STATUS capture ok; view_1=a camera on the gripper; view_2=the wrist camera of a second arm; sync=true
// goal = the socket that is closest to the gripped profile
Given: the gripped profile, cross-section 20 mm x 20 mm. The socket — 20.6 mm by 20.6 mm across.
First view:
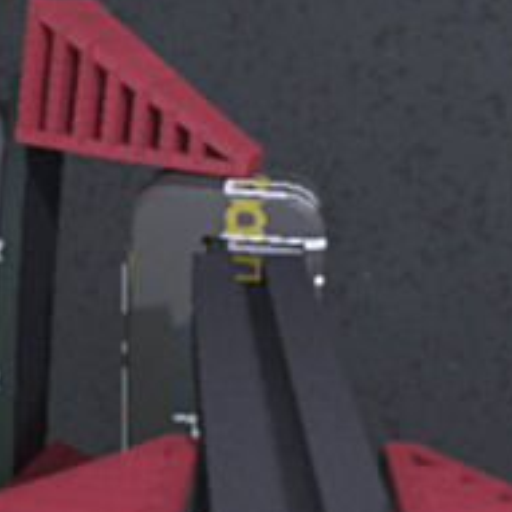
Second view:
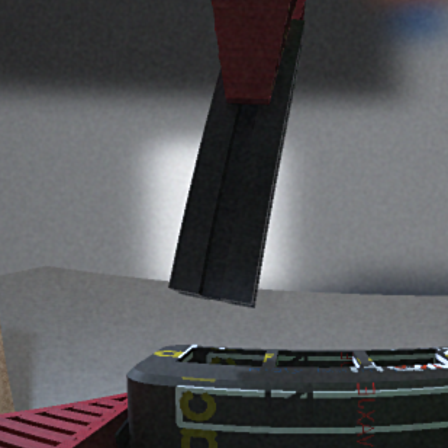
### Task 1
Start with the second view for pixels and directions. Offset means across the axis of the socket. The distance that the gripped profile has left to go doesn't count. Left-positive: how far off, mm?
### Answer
2.5 mm

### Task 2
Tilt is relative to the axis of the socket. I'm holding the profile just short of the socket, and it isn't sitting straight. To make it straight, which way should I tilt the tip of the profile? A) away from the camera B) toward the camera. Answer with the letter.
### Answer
A

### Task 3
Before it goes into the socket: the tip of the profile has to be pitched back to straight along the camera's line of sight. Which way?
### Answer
Away from the lens

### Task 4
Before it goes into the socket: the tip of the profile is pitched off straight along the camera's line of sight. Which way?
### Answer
Toward the lens

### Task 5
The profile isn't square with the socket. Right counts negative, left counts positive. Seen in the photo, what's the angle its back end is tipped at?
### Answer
-9°

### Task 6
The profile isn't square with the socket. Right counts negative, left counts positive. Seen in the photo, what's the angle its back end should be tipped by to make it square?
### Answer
9°
